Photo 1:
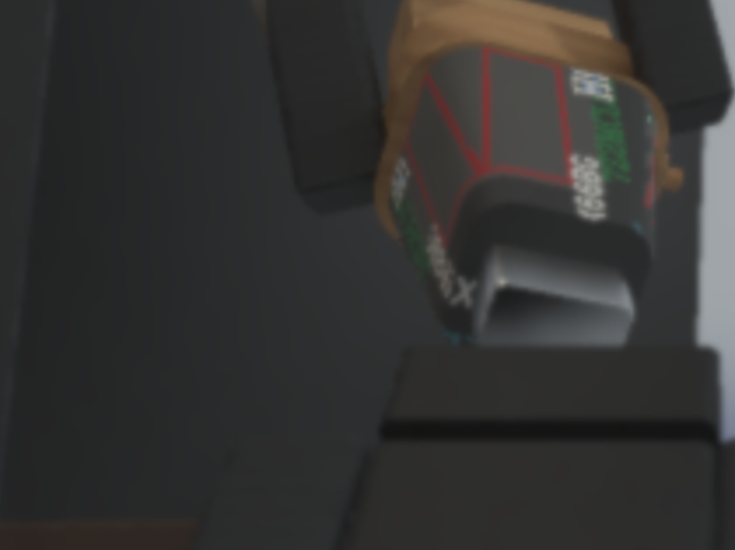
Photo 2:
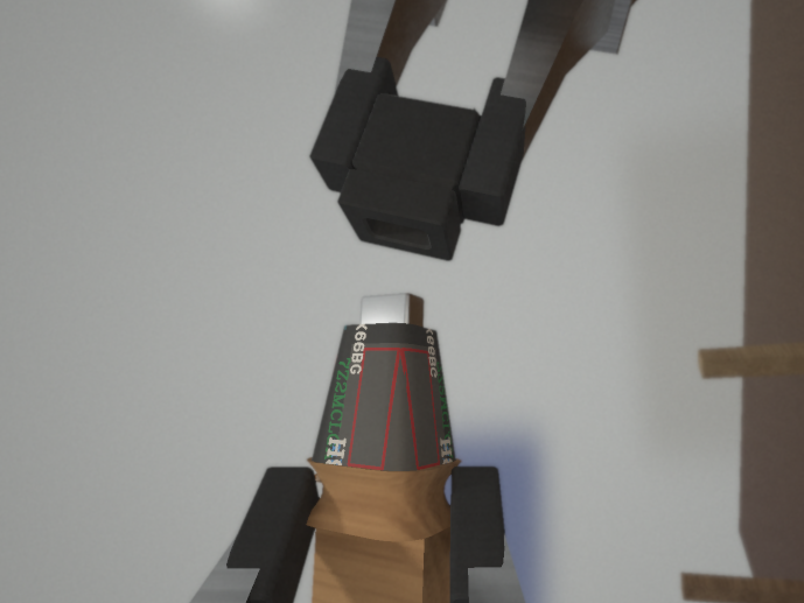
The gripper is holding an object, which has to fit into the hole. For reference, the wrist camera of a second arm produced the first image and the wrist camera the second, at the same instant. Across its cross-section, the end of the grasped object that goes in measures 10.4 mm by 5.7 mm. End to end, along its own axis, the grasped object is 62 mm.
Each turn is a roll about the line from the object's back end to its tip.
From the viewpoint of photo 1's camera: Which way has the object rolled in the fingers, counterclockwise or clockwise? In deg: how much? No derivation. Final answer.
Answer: Clockwise, 27°
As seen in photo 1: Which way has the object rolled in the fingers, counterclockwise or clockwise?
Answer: Clockwise
